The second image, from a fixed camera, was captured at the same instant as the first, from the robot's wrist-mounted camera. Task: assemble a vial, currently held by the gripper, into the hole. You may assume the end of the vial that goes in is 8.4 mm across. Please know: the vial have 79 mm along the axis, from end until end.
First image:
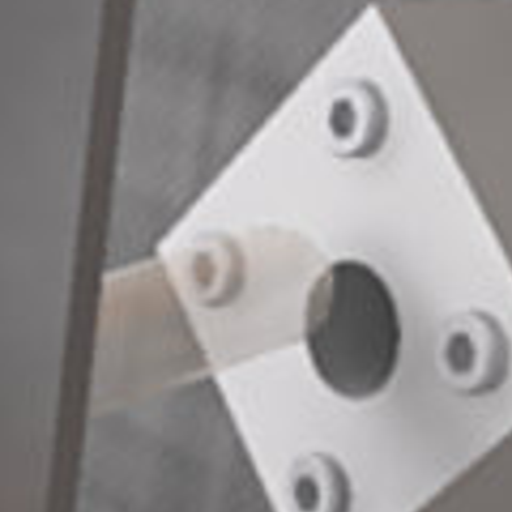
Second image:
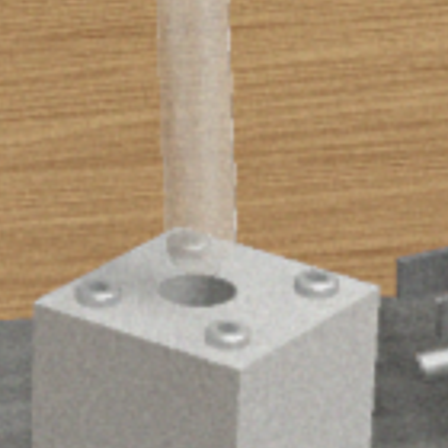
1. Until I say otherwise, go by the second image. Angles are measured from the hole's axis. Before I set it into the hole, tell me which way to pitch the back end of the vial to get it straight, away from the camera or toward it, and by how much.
Toward the camera by 11°

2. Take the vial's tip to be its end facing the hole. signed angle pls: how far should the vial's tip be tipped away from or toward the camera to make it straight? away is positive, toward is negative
+11°

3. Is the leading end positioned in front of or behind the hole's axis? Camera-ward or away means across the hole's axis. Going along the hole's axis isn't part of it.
in front

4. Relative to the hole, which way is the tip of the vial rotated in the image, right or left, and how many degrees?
Right, 4 degrees
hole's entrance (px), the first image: (351, 330)
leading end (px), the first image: (315, 270)
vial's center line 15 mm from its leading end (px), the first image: (138, 331)
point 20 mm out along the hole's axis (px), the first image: (111, 351)
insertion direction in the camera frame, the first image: [0.90, -0.07, 0.43]
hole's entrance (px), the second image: (197, 290)
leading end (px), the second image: (202, 276)
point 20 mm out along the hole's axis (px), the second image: (203, 133)
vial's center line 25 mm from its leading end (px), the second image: (194, 65)
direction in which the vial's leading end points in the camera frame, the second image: [0.05, 0.96, 0.28]
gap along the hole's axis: 4 mm
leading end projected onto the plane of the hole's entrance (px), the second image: (201, 306)
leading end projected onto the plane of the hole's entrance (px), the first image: (360, 266)

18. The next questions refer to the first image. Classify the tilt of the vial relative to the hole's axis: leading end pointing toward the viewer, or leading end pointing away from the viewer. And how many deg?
toward, 1°

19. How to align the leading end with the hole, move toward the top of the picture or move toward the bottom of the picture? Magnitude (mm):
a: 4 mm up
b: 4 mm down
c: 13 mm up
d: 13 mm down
b

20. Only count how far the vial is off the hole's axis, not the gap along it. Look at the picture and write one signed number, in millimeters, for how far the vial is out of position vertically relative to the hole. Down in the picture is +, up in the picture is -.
-4 mm
